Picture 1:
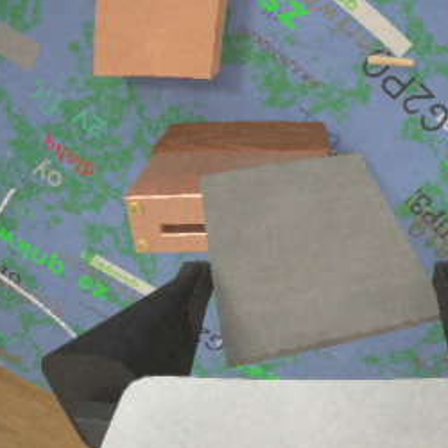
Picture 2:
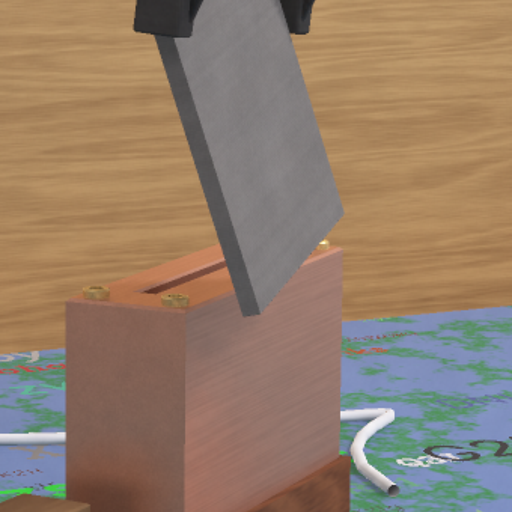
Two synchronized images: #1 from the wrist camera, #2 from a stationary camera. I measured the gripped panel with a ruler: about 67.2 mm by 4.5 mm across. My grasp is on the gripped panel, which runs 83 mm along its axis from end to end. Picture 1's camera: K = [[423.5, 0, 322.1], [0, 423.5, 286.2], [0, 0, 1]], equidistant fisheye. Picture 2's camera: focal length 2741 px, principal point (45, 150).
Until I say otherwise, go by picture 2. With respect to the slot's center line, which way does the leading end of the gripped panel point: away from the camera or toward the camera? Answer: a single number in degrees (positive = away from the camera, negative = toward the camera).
+6
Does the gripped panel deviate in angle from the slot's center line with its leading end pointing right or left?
right
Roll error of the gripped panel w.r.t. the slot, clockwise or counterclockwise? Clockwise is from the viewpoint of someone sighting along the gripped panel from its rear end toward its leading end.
counterclockwise
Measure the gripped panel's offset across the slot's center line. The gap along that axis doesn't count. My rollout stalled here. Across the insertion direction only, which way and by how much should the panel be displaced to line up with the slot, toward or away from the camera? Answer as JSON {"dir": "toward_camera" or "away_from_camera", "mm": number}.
{"dir": "away_from_camera", "mm": 36}
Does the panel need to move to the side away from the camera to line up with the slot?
Yes
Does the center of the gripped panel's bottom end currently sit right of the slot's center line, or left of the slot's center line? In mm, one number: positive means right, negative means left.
+23
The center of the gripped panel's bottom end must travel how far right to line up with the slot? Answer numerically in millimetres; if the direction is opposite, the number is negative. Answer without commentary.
-23
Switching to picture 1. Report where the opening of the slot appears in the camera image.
(230, 229)
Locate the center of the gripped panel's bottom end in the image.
(281, 167)
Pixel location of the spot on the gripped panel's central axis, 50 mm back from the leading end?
(312, 255)
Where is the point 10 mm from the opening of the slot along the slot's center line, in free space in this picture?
(228, 240)
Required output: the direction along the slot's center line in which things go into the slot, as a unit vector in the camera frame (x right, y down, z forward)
[-0.08, -0.63, 0.78]
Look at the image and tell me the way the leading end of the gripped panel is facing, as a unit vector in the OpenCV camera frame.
[-0.27, -0.78, 0.57]
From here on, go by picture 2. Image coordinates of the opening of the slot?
(203, 270)
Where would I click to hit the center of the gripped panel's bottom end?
(296, 263)
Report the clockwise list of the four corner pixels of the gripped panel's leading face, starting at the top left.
(328, 217), (344, 214), (260, 314), (243, 317)
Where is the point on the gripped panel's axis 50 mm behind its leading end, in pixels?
(235, 69)
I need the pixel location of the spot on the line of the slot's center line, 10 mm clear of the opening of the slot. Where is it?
(203, 231)
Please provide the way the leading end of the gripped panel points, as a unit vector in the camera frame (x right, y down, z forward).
[0.30, 0.93, 0.21]
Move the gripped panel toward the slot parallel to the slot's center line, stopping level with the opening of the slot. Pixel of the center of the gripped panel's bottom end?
(295, 298)
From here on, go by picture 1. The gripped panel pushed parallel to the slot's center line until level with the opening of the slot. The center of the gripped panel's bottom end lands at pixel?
(281, 159)
